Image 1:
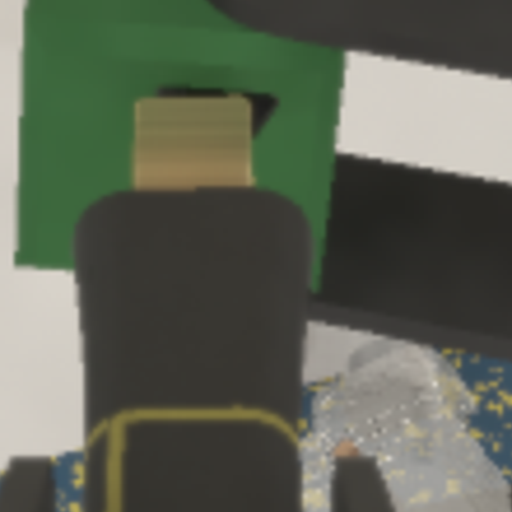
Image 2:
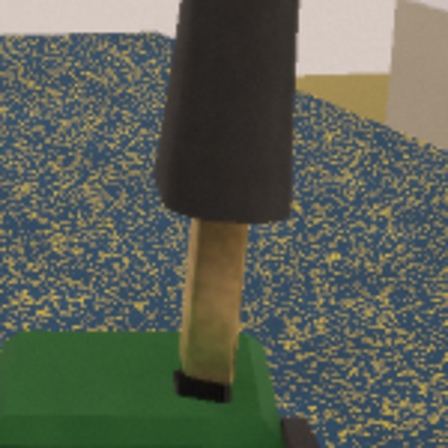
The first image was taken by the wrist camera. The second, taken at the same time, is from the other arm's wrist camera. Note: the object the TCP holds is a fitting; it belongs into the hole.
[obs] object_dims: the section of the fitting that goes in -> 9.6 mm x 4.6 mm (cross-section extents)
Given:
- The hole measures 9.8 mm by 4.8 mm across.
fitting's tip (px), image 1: [193, 118]
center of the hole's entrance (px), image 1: [215, 114]
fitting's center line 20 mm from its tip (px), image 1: [193, 269]
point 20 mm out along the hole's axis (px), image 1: [207, 278]
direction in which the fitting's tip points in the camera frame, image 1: [0.00, -0.51, 0.86]
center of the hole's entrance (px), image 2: [201, 382]
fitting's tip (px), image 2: [204, 365]
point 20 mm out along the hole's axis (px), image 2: [205, 184]
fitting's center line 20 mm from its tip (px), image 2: [222, 171]
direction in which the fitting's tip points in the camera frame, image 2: [-0.08, 0.98, 0.18]
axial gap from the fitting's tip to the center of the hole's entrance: 1 mm
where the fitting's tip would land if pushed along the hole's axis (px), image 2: [204, 375]
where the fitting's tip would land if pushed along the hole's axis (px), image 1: [193, 110]
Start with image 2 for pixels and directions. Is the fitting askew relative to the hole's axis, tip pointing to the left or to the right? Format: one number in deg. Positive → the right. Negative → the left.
-4
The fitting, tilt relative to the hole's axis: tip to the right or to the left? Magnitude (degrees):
4° left
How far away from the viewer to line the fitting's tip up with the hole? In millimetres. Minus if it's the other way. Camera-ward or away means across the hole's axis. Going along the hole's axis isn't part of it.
-2
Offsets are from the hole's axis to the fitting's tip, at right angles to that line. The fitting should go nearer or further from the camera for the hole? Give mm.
Nearer, 2 mm.
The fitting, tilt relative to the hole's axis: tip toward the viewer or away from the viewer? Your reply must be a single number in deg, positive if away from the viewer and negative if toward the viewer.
2
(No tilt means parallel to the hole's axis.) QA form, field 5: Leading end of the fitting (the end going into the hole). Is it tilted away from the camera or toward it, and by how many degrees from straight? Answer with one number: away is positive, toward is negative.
2°
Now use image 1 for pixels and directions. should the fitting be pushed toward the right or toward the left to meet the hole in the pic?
toward the right
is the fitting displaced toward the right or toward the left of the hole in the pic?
toward the left
